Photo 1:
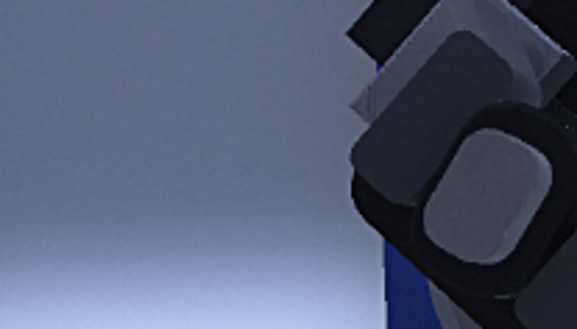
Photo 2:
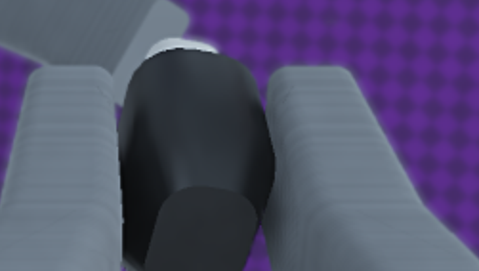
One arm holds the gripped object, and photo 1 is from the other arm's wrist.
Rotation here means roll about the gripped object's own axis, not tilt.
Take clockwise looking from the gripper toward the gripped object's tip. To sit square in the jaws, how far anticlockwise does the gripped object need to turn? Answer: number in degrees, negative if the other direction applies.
11
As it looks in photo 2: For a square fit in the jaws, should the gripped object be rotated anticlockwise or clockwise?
Anticlockwise
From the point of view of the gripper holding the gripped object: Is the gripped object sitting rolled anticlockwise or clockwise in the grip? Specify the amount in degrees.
Clockwise, 11°
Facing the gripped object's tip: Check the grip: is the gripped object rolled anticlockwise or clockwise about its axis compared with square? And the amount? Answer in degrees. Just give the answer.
Anticlockwise, 11°
